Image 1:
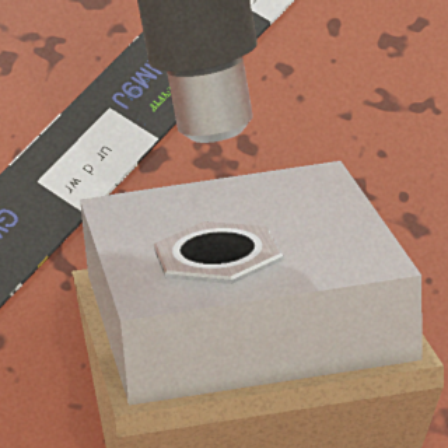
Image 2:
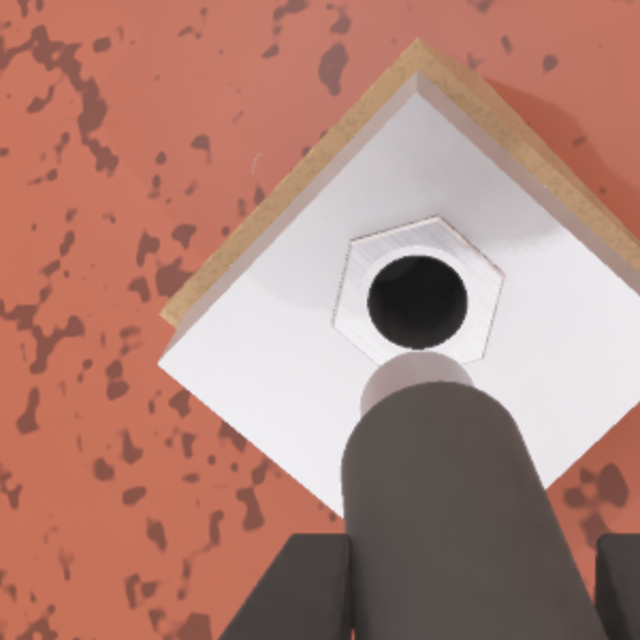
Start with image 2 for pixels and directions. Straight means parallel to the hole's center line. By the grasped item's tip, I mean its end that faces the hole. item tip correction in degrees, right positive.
7.7
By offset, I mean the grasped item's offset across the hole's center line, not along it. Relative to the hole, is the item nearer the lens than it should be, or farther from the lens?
Farther
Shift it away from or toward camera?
Toward
